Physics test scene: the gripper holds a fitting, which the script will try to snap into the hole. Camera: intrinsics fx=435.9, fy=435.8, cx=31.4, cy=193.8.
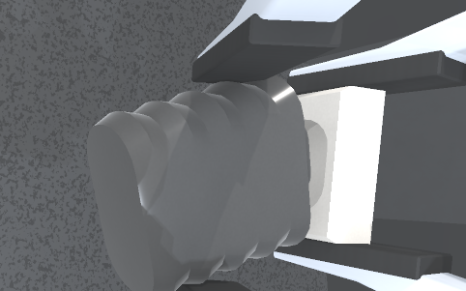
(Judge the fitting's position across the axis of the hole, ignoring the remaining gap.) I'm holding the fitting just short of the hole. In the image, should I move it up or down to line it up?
down

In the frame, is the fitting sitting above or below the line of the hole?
Above

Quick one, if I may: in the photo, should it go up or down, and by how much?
Down, 3.7 mm

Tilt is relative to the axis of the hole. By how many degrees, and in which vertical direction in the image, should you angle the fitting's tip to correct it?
20° down

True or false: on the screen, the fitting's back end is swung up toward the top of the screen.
False

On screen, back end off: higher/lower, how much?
Lower, 20°

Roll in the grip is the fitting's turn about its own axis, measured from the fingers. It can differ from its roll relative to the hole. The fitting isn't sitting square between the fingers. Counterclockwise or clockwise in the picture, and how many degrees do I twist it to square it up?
Counterclockwise, 7°

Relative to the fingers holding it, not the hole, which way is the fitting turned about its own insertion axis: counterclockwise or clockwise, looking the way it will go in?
Clockwise

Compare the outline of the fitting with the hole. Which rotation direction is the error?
Clockwise
